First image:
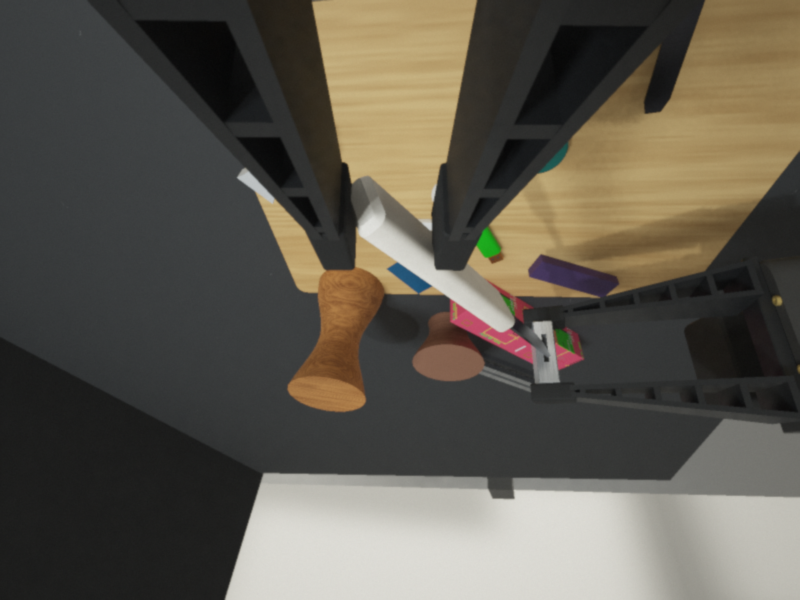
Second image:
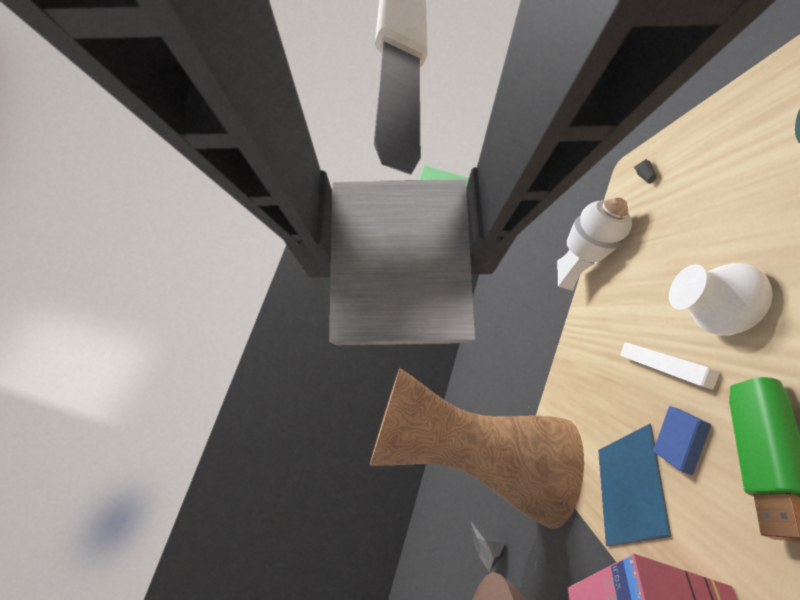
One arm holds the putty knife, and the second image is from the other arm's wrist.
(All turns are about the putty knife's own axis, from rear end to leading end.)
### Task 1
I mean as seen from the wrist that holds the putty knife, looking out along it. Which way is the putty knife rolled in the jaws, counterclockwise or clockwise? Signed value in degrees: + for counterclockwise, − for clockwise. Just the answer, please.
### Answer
20

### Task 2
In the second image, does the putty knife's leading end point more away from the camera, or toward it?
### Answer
Toward

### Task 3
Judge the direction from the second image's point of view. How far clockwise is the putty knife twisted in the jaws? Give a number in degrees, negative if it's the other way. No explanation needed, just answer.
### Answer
20
